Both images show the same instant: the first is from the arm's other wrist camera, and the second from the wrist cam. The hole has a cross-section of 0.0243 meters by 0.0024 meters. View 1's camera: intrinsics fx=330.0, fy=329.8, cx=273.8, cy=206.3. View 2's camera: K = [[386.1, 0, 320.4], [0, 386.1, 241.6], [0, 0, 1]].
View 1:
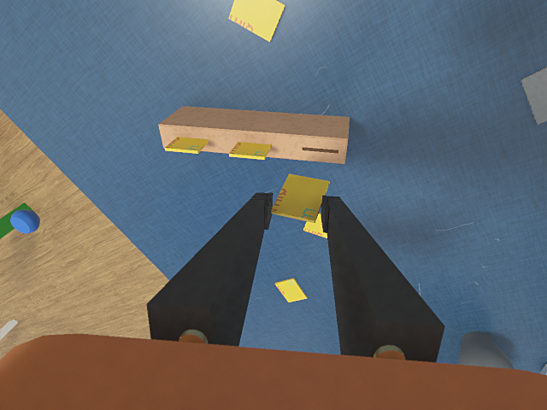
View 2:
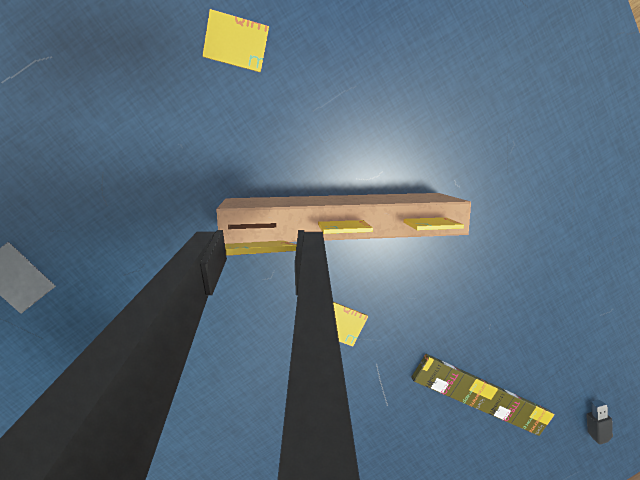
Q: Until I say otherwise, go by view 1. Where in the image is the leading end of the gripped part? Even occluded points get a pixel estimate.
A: (309, 178)

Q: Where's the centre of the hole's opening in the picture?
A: (320, 150)

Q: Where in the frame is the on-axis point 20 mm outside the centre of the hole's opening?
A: (317, 163)

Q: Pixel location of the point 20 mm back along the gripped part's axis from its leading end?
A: (299, 201)

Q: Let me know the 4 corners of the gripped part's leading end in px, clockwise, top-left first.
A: (289, 173), (329, 180), (329, 183), (289, 176)

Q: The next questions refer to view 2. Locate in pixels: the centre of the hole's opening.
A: (252, 226)

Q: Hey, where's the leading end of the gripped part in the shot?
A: (254, 244)

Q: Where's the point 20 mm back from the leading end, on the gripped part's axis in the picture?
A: (259, 247)

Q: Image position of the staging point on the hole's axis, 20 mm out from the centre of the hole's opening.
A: (250, 234)

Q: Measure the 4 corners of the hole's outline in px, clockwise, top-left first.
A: (227, 224), (276, 223), (276, 227), (228, 229)

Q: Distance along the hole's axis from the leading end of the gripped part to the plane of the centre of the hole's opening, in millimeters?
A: 39.2 mm

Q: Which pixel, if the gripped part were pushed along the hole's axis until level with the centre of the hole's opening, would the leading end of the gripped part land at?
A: (257, 225)

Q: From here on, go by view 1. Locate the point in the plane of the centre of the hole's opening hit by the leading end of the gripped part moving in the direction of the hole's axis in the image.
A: (316, 149)

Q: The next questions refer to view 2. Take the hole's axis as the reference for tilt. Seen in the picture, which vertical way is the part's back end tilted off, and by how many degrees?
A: Up, 10.4°

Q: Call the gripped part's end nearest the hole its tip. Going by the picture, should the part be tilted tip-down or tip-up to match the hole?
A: tip-up

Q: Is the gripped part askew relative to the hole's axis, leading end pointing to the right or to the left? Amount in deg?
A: 7.8° left

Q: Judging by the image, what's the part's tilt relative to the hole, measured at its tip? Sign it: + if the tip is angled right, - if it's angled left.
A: -7.8°

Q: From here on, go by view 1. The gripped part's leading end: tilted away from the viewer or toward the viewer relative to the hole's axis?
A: Toward
